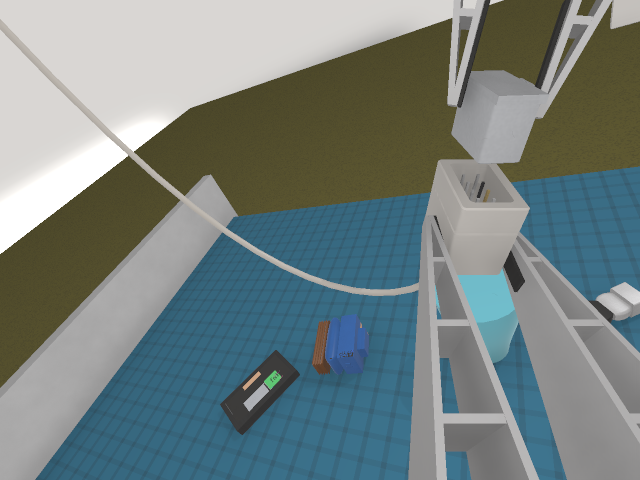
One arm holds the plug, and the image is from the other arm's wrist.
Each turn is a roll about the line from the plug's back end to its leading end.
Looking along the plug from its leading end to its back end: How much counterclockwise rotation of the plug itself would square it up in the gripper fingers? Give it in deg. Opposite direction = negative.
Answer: 28.2

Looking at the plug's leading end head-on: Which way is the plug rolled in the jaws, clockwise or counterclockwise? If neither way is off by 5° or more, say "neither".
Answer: Clockwise

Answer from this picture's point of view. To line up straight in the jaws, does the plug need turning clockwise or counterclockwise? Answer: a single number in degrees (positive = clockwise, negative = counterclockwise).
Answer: 28.2

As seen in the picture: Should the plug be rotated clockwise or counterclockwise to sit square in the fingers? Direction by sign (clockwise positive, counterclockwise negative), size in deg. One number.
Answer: 28.2

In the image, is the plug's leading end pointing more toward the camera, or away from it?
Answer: Away
